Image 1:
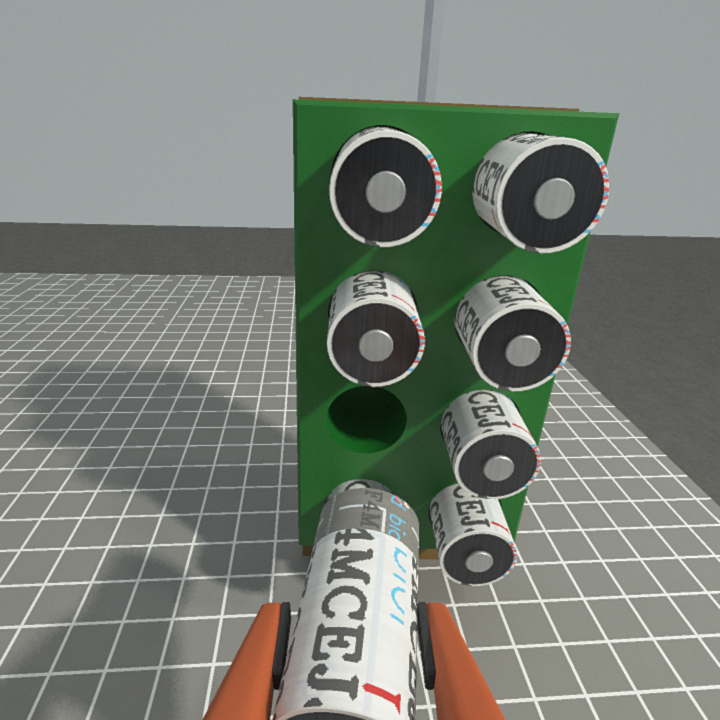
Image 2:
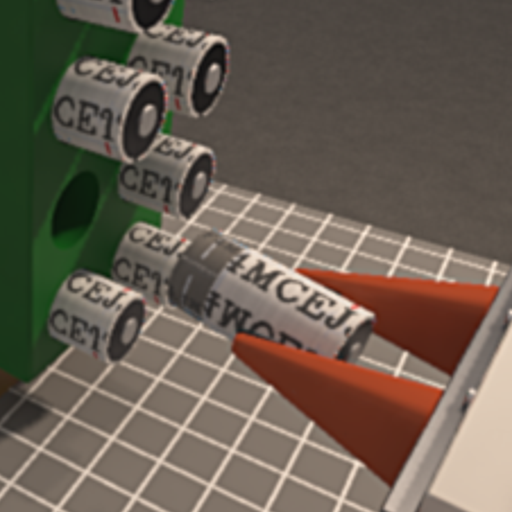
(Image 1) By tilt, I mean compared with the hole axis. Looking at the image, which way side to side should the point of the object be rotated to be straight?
Left
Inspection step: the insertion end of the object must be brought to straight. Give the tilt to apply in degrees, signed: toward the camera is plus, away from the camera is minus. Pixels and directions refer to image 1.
-4°
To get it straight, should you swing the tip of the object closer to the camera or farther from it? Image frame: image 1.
farther
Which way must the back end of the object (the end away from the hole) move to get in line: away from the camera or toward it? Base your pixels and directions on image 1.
Toward it
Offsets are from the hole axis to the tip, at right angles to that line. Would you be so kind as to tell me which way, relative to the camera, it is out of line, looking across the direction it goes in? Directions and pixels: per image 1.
Away from the camera
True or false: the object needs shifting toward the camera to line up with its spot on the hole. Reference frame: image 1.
True
